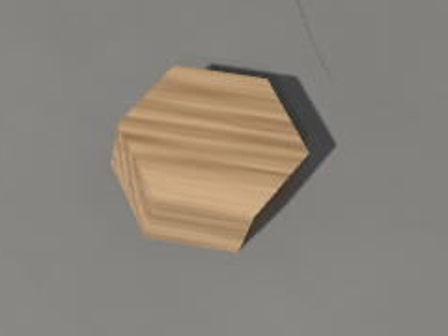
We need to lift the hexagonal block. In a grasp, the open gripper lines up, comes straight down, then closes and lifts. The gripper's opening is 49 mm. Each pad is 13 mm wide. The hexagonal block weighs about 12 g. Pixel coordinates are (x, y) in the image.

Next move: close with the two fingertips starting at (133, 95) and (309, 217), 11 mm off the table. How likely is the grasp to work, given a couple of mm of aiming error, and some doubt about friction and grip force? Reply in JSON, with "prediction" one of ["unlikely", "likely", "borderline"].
{"prediction": "likely"}
